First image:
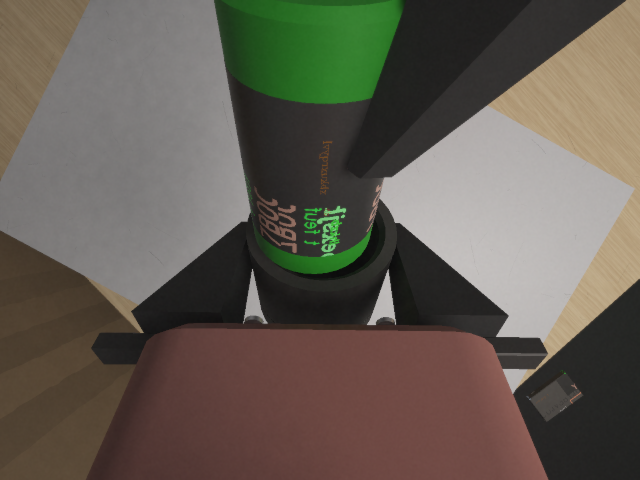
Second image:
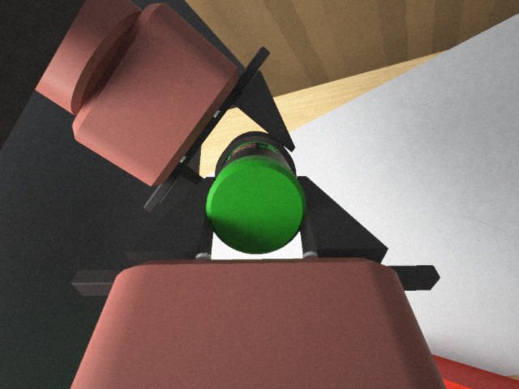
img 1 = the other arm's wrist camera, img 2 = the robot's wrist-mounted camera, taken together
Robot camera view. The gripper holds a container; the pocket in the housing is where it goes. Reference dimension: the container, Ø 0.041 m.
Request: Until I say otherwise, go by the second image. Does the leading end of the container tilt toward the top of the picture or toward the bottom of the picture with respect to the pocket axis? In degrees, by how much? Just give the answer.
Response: 0.0°

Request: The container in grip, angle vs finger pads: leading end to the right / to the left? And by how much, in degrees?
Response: 0.0°

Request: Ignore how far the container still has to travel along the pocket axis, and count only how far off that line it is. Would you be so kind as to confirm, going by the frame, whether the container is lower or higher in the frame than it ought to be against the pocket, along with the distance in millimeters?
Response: Higher, 4.1 mm

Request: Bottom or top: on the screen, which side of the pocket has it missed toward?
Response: top
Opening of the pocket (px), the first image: (321, 225)
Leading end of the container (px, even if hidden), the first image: (312, 228)
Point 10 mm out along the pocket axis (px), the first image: (323, 206)
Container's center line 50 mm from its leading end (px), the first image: (317, 96)
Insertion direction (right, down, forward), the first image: [-0.04, 0.62, 0.78]
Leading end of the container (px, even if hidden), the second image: (256, 172)
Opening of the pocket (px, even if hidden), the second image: (255, 177)
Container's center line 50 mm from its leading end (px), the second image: (256, 194)
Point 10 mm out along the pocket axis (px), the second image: (255, 181)
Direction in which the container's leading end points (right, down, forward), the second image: [-0.01, -0.29, 0.96]
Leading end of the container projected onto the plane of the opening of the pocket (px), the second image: (256, 171)
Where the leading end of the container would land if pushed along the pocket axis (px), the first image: (312, 230)
